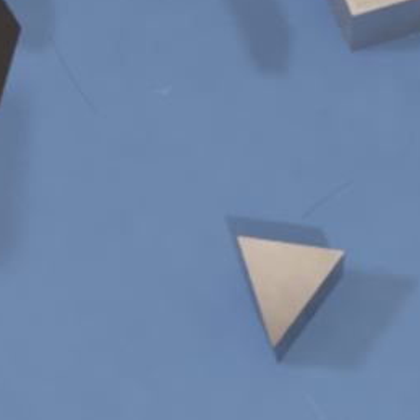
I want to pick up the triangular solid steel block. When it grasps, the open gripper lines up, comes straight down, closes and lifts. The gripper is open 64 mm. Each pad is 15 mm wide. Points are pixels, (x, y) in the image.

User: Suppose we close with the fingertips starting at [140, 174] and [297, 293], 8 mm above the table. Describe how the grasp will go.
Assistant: A finger hits the triangular solid steel block on the way in.
